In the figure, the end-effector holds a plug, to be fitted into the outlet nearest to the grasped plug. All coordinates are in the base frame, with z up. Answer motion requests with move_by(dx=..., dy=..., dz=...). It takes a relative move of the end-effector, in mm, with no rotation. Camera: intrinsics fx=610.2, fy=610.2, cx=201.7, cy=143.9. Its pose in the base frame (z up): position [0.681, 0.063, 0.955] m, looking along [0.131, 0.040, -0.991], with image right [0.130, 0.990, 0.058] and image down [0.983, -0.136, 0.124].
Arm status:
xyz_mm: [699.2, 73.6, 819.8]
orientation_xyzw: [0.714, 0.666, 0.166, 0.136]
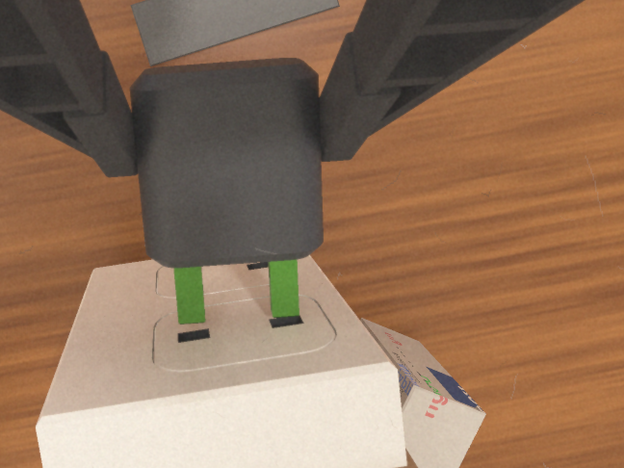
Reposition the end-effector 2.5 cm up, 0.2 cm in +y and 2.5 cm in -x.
move_by(dx=-25.0, dy=2.0, dz=25.0)
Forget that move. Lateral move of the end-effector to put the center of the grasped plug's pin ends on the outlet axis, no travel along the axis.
move_by(dx=0.0, dy=-0.1, dz=1.4)
